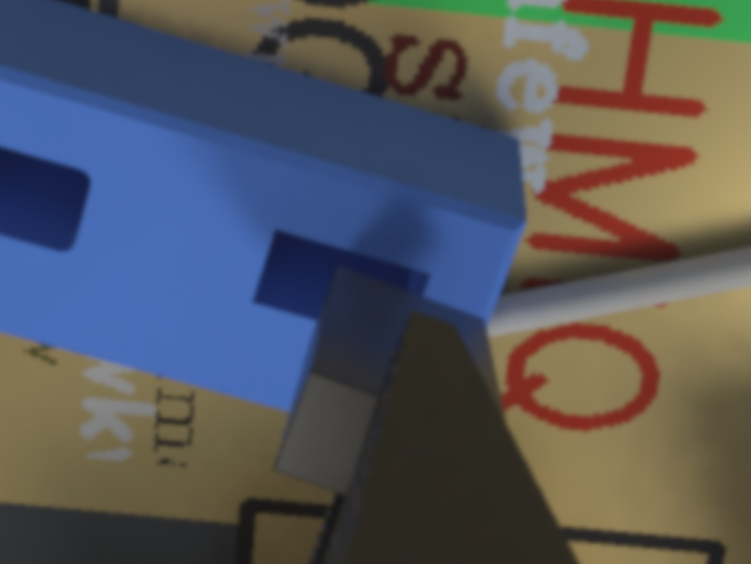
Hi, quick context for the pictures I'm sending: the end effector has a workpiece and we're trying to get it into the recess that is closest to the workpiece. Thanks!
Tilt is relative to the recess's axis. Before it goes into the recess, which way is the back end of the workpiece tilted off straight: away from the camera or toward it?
The back end is tilted 17.8° toward the camera.

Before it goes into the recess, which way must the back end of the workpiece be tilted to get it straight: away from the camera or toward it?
The back end must be tilted 17.8° away from the camera.

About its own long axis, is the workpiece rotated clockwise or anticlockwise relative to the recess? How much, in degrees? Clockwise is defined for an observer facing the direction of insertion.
2.6 degrees clockwise

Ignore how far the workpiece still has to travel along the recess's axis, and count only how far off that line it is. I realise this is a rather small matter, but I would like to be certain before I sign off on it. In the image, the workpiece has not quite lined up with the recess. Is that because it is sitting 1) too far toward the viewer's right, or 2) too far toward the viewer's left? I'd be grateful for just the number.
1

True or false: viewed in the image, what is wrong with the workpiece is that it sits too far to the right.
True
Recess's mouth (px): (341, 288)
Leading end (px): (397, 328)
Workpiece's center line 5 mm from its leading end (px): (397, 336)
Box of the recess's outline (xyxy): [251, 228, 431, 346]
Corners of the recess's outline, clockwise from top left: (275, 228), (431, 273), (405, 346), (251, 302)
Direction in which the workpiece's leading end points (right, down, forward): [-0.03, -0.05, 1.00]

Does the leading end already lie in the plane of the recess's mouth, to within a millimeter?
No
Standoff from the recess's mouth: 8.8 mm
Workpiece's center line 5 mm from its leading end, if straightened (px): (396, 347)
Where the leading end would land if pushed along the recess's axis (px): (399, 296)
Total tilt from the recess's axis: 17.8 degrees
